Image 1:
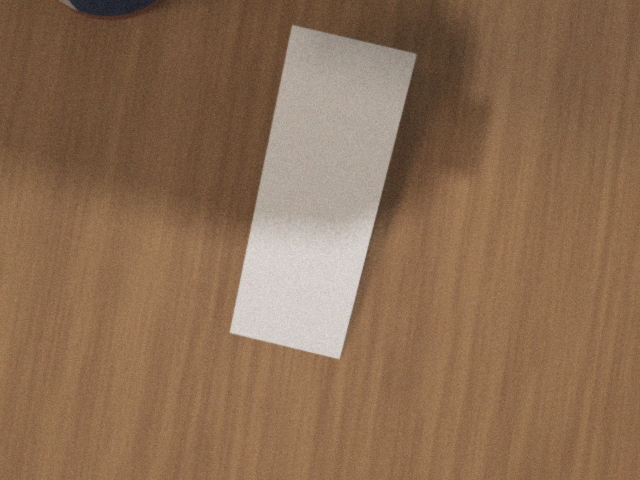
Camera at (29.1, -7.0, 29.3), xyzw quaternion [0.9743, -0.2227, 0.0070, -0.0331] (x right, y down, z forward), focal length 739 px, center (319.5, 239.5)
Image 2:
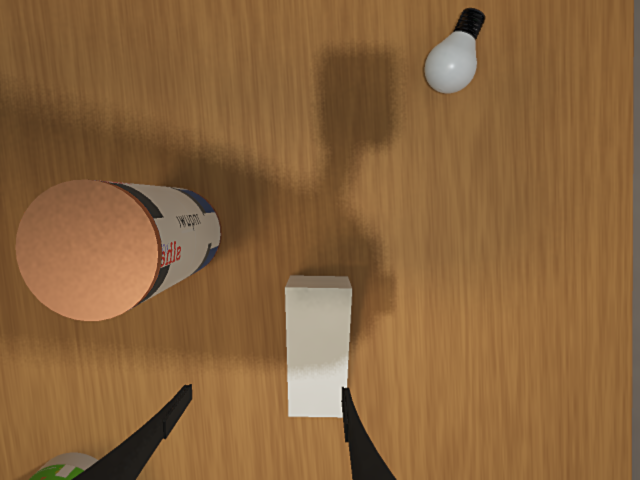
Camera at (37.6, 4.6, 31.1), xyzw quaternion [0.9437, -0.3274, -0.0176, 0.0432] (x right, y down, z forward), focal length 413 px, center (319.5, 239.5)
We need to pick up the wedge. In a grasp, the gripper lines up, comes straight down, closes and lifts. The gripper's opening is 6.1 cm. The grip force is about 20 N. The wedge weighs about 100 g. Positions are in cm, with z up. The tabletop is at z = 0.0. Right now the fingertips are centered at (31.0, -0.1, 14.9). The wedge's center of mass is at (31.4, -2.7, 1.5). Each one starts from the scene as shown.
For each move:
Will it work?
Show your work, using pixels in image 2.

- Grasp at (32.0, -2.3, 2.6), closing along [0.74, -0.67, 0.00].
Open fingertips: (277, 323) and (363, 329)
Their height above the table: 2.6 cm
Way in: clear.
The fingers overlap it by 0.8 cm from their tips.
Width at the pads: 4.3 cm
Once gripped, the pads press on it head-on.
Weight: about 100 g
Center of mass: (318, 332), 0.8 cm horizontally from the middle of where it's gripped
The pads can hold that.
Answer: Yes

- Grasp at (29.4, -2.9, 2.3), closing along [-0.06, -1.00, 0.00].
Open fingertips: (273, 320) and (321, 388)
Their height above the table: 2.3 cm
Way in: clear.
The fingers overlap it by 0.7 cm from their tips.
They meet a corner or a slope.
That's too steep for friction to hold.
Answer: No
